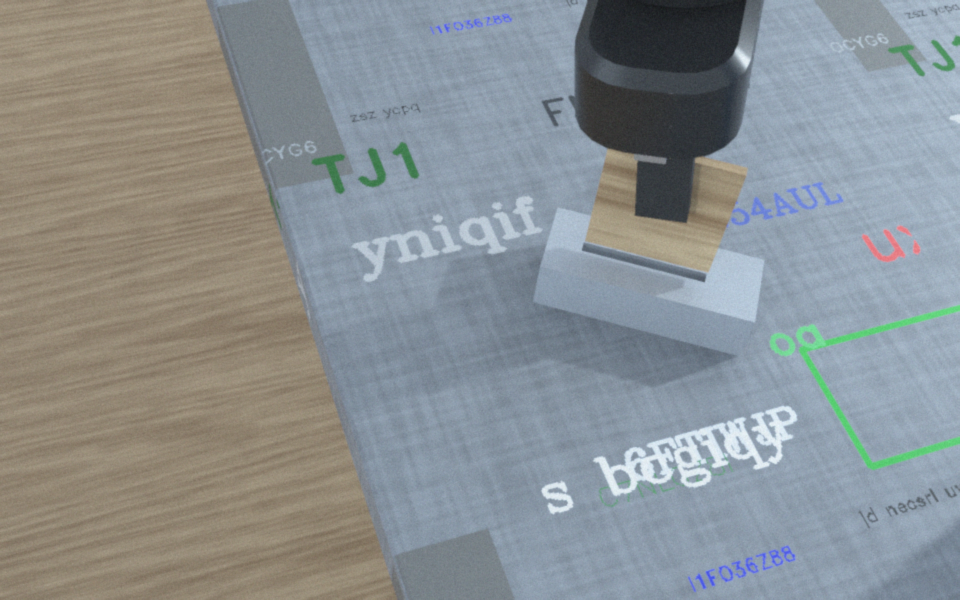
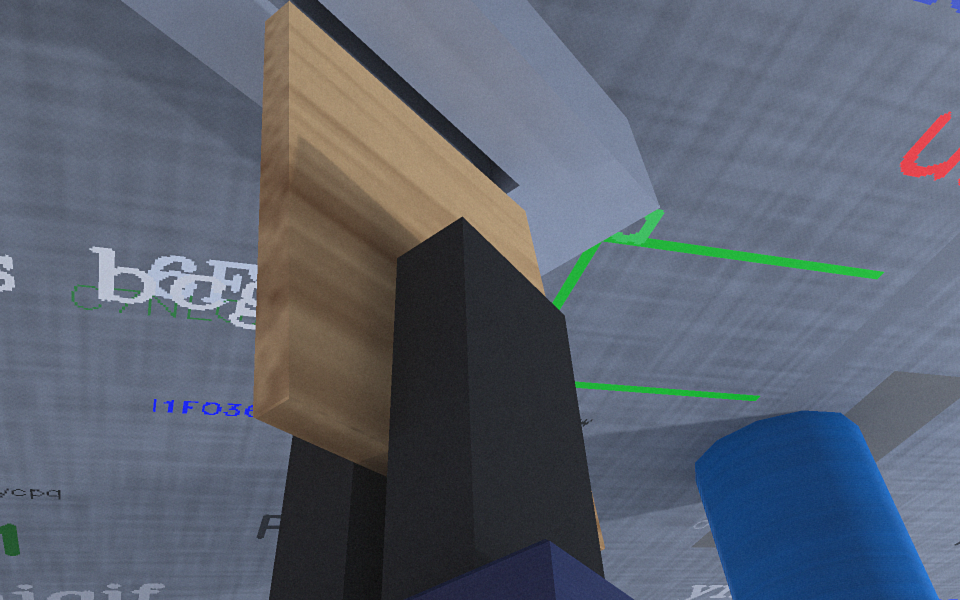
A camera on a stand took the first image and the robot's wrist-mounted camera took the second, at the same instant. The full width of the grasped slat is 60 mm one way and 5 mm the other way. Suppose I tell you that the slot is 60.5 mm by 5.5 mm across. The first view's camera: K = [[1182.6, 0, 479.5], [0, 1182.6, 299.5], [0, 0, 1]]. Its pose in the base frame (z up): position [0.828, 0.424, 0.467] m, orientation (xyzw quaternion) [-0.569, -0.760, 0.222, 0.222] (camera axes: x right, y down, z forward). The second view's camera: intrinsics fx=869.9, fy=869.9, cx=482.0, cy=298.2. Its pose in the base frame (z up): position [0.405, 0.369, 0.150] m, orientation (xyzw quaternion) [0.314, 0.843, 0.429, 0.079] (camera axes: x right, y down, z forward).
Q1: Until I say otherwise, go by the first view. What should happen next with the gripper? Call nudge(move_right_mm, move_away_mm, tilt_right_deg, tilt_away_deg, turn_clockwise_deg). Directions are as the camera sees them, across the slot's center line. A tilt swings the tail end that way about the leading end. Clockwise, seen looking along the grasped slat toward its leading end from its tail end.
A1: nudge(-0.2, -0.2, 0, 0, 0)
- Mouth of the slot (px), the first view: [643, 262]
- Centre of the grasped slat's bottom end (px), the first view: [647, 253]
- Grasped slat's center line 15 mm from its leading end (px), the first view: [653, 233]
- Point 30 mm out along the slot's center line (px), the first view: [656, 221]
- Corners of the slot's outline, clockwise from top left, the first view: [583, 242], [706, 273], [704, 282], [581, 250]
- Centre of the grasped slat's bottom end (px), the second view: [412, 127]
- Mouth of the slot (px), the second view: [407, 102]
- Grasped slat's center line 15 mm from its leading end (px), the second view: [420, 189]
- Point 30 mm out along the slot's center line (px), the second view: [423, 227]
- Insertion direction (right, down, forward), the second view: [-0.14, -0.77, 0.62]
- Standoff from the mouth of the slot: 6.8 mm
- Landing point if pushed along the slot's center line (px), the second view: [408, 102]
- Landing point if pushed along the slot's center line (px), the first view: [644, 262]
